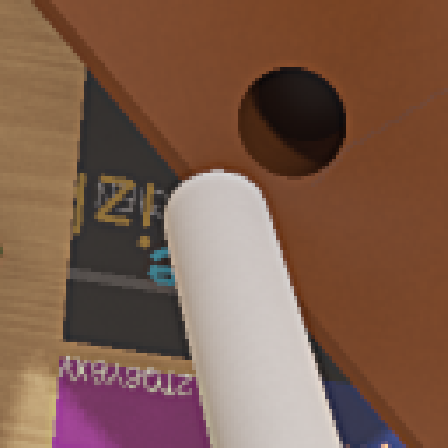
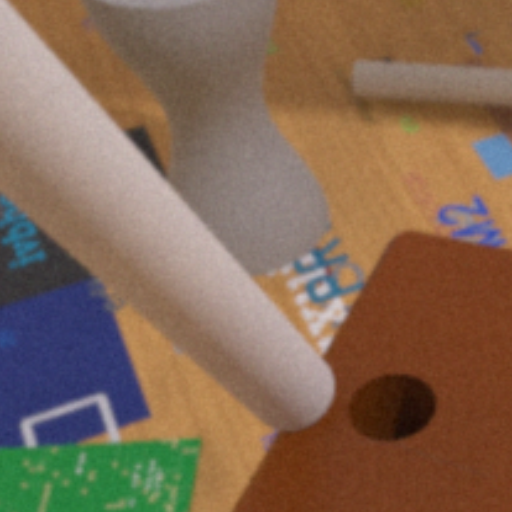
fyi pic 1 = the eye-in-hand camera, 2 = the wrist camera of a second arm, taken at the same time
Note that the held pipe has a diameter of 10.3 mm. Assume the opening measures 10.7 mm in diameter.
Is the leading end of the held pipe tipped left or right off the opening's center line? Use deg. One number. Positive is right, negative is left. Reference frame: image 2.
12
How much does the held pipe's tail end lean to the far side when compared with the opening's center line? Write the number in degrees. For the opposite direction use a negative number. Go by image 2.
-18
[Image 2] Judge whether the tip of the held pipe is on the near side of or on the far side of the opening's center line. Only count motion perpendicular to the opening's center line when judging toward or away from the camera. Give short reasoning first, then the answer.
Leading end at [292, 390], opening at [392, 406]
Gap along the axis ≈ 2.0 mm
Pushed straight in, it lands at [295, 401]
Its miss has a component of 27.4 px to the far side
Scale that way ≈ 6.16 px/mm
Offset = 27.4 / 6.16 = 4.4 mm
=> far side
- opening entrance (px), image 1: [292, 122]
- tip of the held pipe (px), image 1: [216, 219]
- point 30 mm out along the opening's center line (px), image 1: [265, 178]
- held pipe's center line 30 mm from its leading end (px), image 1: [260, 387]
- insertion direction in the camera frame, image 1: [-0.01, -0.34, 0.94]
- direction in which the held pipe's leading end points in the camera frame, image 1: [-0.23, -0.59, 0.78]
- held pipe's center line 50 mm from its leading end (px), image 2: [89, 187]
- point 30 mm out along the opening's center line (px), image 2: [354, 220]
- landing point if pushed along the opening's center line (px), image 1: [218, 215]
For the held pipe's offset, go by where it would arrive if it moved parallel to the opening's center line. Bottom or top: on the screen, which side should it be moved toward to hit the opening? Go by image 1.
top
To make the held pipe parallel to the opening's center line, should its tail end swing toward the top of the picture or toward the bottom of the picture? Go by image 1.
up
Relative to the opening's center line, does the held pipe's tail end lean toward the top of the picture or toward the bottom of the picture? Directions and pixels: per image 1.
down
